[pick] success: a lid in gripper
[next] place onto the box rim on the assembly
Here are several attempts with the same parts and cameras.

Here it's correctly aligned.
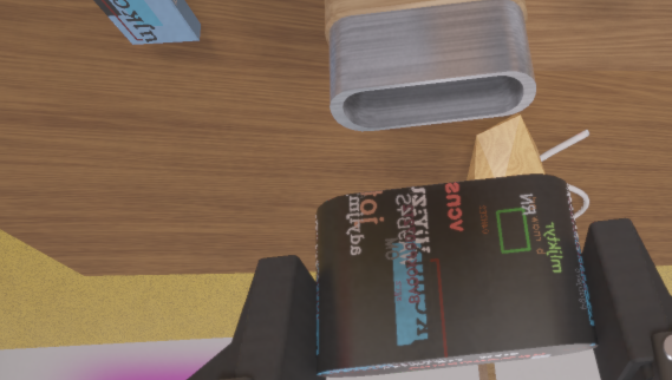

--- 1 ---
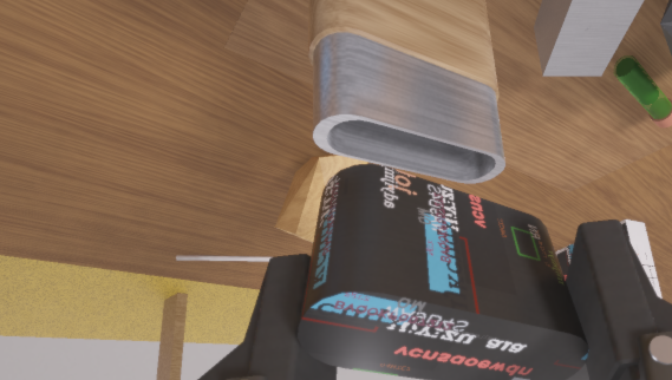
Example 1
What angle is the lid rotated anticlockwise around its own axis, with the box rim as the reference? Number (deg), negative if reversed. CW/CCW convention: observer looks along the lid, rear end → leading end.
5
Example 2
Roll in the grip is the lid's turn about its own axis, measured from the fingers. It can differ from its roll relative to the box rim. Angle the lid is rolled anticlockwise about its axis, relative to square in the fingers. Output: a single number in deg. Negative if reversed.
-31
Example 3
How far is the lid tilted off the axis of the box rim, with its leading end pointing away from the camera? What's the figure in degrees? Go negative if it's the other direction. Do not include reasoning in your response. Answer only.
26
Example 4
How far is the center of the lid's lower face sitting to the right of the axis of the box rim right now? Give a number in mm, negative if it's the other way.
4.4
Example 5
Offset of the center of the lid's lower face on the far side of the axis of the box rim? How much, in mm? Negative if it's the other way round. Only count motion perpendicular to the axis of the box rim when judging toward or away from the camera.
1.9
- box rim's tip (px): (418, 154)
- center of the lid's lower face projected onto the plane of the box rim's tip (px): (436, 157)

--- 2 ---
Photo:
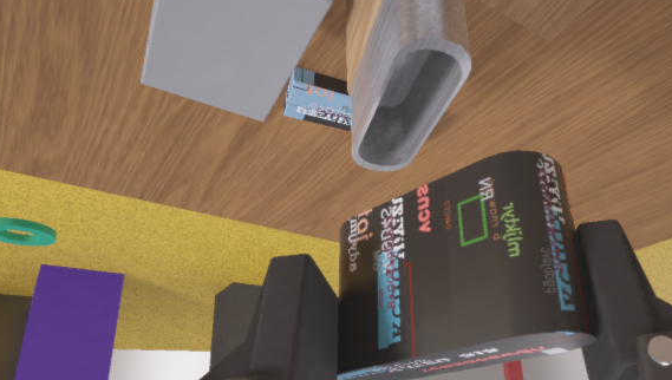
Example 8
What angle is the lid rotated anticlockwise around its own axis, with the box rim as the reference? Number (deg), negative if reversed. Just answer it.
-30
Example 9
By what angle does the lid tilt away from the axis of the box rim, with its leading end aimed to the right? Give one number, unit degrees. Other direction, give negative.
1
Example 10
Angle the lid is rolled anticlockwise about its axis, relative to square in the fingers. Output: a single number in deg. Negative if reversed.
30
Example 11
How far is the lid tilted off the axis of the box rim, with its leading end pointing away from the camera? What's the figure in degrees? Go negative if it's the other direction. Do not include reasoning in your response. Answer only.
2
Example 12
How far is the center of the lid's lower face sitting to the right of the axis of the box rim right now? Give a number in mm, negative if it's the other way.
7.5
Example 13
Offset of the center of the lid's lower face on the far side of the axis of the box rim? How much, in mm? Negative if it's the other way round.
1.5
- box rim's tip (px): (404, 117)
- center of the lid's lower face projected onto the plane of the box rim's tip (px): (435, 120)

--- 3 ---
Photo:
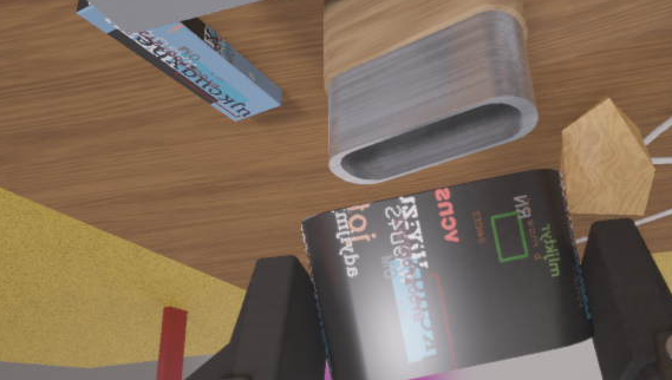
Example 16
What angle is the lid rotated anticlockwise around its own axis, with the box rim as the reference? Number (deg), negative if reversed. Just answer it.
-21
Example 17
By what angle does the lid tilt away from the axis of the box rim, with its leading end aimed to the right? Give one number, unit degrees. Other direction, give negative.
-7
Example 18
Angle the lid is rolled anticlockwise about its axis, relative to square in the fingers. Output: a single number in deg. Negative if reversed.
-1
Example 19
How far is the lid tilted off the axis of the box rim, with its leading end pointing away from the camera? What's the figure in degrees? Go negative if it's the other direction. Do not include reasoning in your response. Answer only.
-16
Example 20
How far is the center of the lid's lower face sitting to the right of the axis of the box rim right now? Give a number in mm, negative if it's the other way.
-0.2
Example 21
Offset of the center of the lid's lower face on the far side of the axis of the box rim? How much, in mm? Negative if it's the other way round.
0.4
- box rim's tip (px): (428, 146)
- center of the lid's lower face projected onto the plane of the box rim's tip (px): (427, 147)

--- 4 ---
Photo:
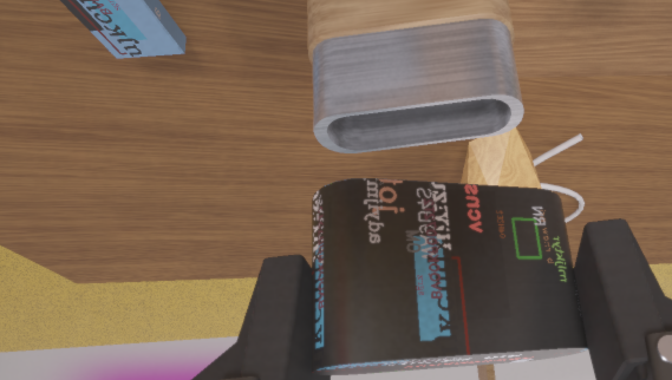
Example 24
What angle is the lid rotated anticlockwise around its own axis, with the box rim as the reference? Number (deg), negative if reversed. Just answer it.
-20
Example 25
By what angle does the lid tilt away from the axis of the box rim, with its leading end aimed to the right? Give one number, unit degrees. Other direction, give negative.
1
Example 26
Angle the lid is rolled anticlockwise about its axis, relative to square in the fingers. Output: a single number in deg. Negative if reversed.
-20
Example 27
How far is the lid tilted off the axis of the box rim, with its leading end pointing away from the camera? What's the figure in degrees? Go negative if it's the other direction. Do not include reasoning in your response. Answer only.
1
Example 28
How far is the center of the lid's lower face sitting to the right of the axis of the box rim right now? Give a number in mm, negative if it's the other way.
3.6
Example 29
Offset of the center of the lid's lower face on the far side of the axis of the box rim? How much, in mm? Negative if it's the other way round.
-0.3
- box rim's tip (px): (420, 126)
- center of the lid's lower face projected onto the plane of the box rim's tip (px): (434, 124)

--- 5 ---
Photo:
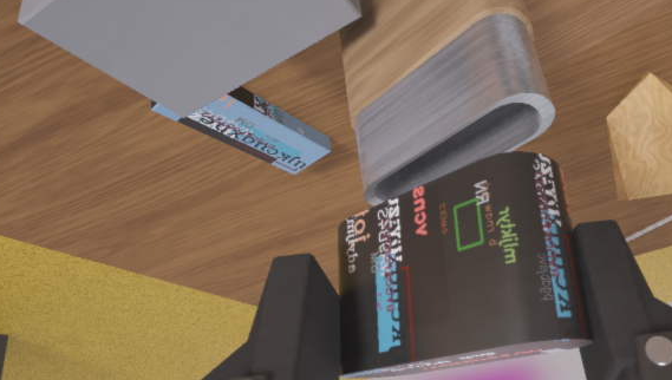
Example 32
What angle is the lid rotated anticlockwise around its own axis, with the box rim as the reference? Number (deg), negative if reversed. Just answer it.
-1
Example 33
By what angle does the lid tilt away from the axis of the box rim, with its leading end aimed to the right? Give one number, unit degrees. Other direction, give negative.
6
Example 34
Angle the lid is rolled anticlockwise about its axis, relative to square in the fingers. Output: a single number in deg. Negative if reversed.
32
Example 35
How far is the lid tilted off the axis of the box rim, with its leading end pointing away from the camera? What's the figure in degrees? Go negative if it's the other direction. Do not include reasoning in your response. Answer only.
-3
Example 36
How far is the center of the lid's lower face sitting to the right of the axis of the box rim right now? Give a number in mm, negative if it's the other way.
-4.7
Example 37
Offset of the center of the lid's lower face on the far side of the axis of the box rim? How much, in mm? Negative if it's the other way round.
2.9
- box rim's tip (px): (452, 160)
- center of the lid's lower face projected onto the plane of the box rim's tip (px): (434, 171)

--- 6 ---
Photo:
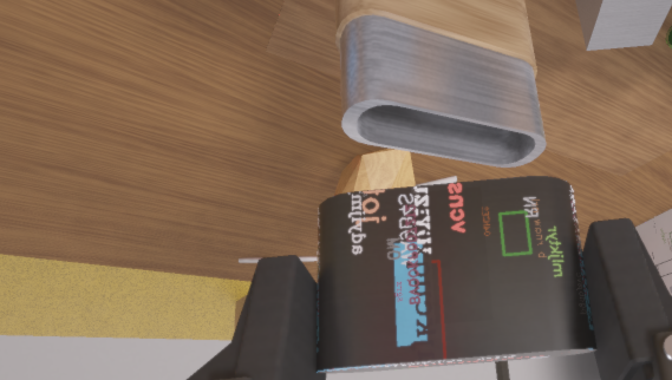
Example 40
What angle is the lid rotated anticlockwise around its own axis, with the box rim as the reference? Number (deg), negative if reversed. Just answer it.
29
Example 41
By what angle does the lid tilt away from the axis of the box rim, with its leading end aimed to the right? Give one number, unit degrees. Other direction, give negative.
1
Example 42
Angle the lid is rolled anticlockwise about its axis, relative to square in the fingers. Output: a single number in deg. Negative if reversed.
0
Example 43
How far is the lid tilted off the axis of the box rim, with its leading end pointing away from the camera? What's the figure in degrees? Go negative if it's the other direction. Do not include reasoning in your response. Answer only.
-2
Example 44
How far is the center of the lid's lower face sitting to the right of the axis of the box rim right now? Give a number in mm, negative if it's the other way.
-2.8
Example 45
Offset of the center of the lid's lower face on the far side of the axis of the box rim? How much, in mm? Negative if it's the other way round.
1.0
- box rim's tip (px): (451, 138)
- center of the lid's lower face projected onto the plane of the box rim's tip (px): (440, 142)

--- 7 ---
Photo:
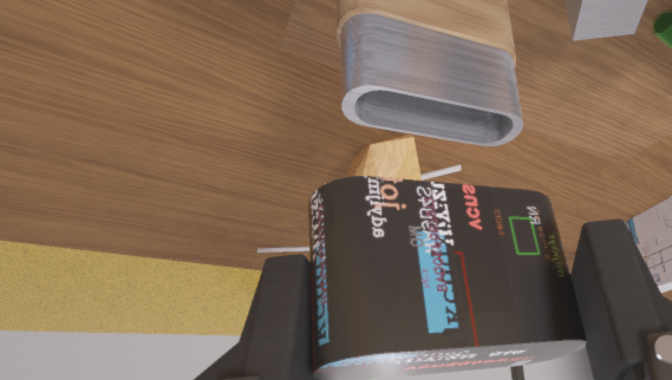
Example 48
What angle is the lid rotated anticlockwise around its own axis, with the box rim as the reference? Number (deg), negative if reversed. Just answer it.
2
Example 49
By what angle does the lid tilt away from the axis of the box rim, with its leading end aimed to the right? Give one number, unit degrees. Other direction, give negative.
-3
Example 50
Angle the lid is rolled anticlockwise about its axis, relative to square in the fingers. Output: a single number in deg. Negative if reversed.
-25
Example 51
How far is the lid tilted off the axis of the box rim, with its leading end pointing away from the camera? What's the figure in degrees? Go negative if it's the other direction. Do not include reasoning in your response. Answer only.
6
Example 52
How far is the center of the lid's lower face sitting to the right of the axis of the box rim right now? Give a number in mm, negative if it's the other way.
-1.9
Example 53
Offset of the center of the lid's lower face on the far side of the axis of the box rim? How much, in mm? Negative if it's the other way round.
-8.8
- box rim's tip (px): (438, 119)
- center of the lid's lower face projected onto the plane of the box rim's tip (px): (428, 98)
